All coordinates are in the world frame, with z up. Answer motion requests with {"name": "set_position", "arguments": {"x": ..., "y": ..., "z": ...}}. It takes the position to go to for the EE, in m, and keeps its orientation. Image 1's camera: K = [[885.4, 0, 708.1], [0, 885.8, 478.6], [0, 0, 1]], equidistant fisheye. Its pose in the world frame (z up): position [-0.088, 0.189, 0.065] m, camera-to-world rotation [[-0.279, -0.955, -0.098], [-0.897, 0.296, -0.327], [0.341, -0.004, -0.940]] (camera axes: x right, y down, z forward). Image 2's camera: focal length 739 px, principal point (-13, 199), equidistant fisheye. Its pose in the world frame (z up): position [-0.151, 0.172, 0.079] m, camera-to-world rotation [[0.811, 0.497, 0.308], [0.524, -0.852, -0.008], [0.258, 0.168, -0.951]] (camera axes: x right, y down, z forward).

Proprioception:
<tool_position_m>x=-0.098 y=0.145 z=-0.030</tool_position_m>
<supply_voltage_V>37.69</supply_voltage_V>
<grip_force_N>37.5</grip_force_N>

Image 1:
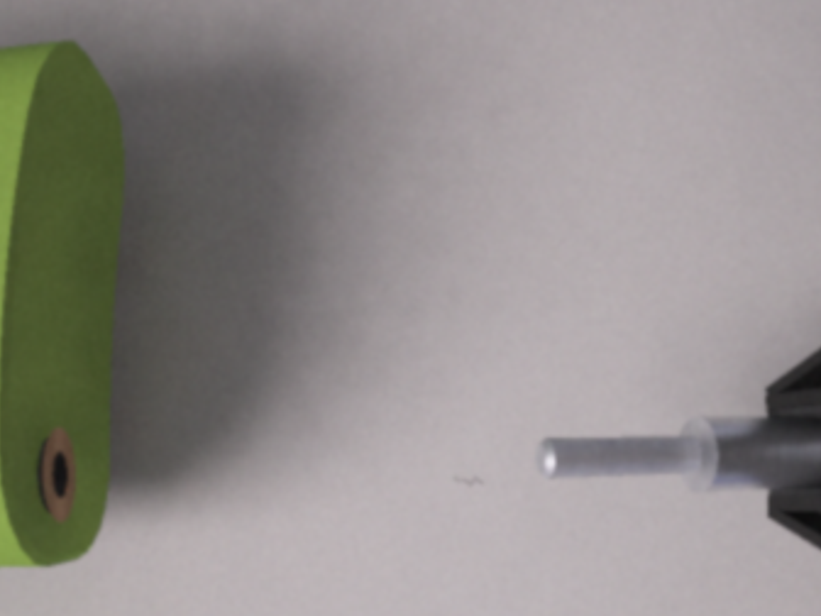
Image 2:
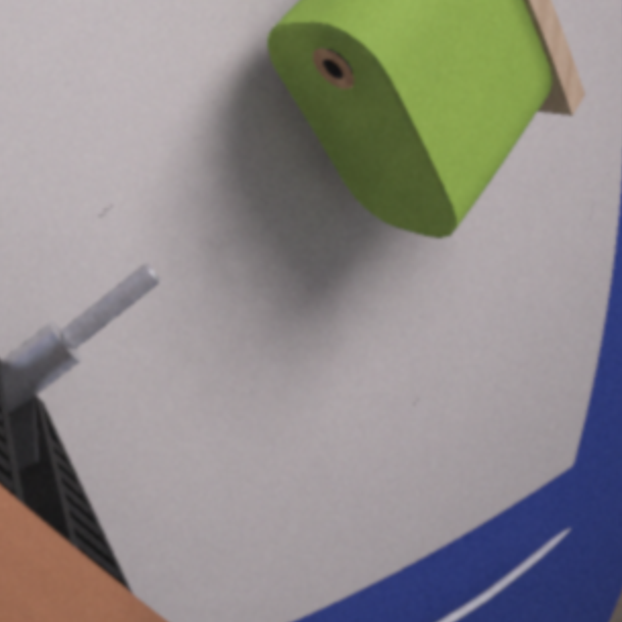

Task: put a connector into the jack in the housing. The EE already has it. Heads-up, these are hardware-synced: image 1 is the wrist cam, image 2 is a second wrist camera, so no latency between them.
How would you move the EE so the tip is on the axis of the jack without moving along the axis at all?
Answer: {"name": "set_position", "arguments": {"x": -0.098, "y": 0.145, "z": -0.032}}

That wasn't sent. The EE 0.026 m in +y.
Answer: {"name": "set_position", "arguments": {"x": -0.098, "y": 0.171, "z": -0.030}}
